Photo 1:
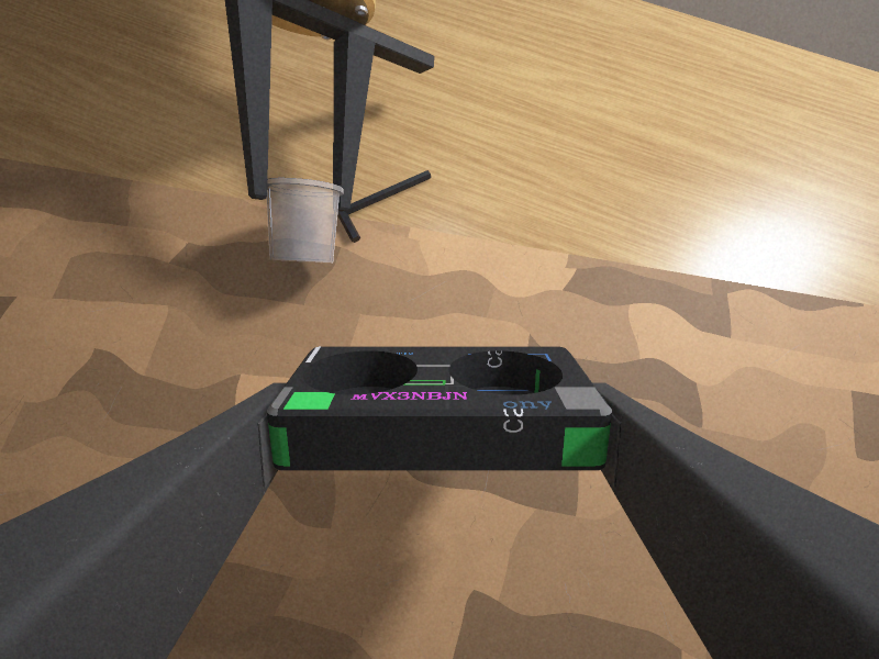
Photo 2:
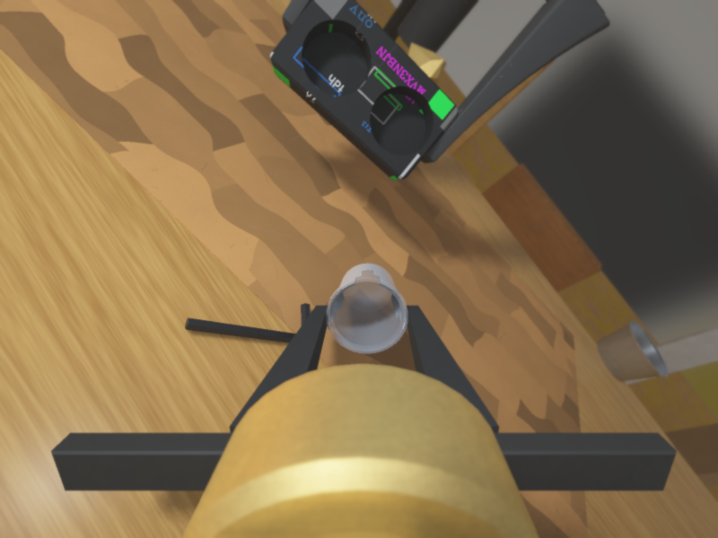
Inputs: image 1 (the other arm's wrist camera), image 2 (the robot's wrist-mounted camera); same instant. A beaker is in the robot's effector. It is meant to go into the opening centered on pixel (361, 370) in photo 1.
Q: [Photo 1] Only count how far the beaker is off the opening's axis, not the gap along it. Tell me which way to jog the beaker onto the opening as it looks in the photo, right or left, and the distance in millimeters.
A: Right, 17.3 millimeters

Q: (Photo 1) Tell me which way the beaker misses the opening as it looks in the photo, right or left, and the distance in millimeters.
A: Left, 17.3 millimeters

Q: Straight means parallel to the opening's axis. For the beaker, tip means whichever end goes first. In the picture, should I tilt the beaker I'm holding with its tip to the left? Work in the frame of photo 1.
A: No

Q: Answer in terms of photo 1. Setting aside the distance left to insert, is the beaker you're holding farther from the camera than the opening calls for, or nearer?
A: Farther

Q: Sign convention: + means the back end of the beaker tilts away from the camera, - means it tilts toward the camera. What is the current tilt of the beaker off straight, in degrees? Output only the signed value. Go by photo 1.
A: +10.5

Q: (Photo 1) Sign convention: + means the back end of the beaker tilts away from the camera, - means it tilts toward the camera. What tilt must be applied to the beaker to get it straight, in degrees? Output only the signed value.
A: -10.5

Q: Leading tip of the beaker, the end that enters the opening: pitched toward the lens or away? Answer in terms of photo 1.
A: Toward the lens
